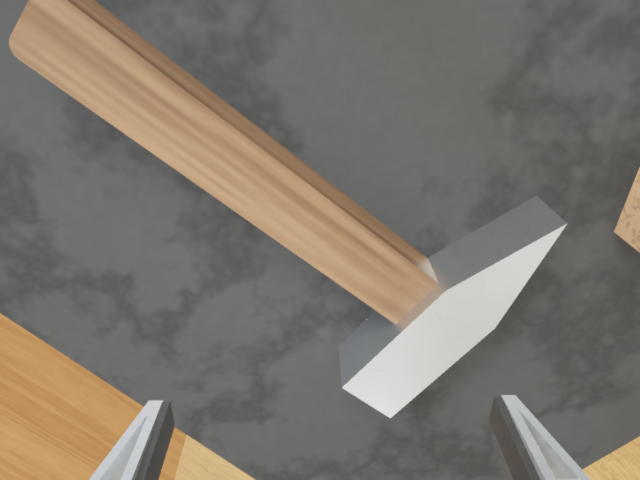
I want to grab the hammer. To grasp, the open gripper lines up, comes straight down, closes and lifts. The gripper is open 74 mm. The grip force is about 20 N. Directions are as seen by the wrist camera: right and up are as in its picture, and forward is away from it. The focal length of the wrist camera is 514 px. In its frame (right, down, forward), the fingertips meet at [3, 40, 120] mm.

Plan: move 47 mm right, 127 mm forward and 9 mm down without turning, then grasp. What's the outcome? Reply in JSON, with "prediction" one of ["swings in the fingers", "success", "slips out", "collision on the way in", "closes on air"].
{"prediction": "swings in the fingers"}

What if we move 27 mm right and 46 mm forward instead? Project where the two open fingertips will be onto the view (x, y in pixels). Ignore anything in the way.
[299, 365] and [528, 362]

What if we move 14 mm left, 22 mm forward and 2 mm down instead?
[142, 393] and [412, 388]
